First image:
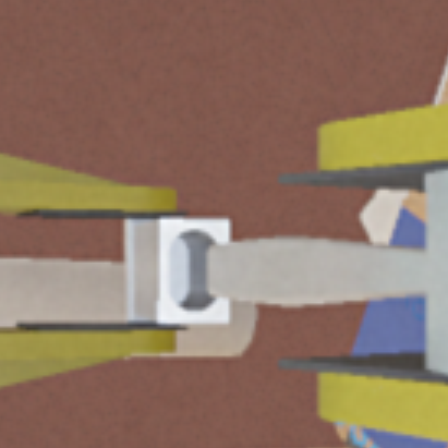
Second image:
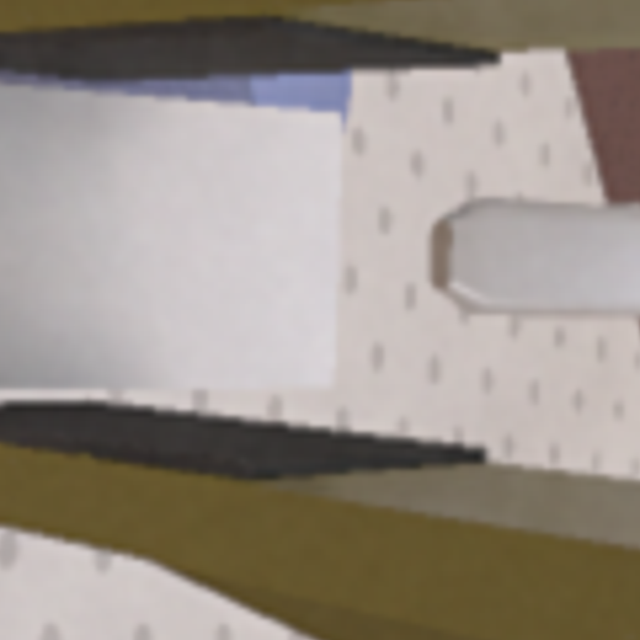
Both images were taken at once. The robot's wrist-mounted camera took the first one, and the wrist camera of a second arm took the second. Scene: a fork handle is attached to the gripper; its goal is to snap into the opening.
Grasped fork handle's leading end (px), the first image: (213, 270)
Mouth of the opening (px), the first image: (194, 270)
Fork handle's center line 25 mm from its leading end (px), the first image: (244, 270)
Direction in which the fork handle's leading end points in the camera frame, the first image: [-0.18, 0.05, 0.98]
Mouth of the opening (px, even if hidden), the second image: (268, 247)
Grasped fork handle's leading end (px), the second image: (440, 254)
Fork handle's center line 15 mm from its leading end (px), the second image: (565, 259)
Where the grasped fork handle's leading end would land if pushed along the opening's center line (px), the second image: (268, 247)
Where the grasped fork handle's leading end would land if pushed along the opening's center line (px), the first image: (194, 270)
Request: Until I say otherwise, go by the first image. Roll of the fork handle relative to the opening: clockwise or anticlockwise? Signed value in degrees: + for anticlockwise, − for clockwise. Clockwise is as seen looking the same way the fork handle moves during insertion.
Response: 0
